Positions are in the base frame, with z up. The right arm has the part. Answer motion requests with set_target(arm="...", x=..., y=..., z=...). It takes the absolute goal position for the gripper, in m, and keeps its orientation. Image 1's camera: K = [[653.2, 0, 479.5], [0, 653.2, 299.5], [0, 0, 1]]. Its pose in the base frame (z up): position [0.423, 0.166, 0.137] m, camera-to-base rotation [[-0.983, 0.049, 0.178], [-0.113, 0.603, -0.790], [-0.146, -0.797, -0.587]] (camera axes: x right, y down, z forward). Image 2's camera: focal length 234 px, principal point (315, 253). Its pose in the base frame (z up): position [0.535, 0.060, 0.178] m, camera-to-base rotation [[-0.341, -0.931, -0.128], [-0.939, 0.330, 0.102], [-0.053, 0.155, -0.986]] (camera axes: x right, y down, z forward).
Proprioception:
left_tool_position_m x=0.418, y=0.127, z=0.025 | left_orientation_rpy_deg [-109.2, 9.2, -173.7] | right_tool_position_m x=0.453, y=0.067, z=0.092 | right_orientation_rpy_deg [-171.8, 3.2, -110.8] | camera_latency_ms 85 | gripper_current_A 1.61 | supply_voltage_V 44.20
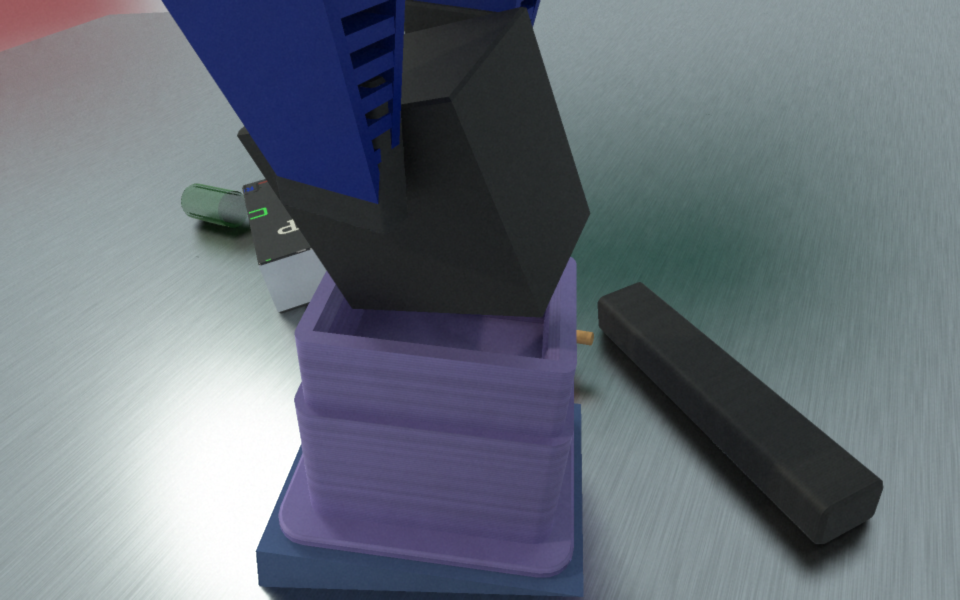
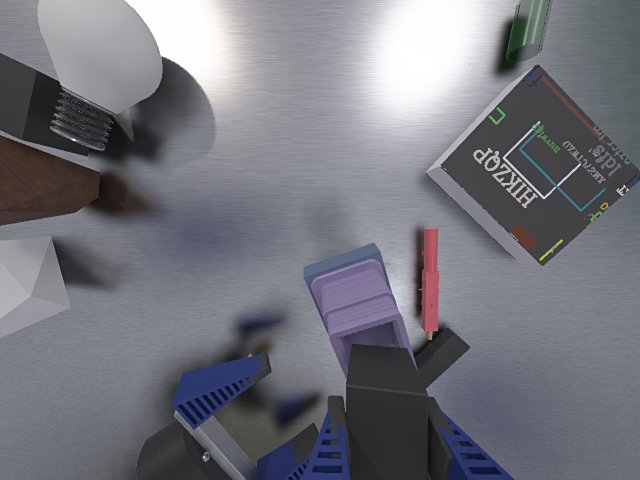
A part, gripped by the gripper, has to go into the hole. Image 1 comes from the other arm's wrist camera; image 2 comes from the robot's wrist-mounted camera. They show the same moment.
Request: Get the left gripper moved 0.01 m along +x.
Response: set_target(arm="left", x=0.428, y=0.127, z=0.025)
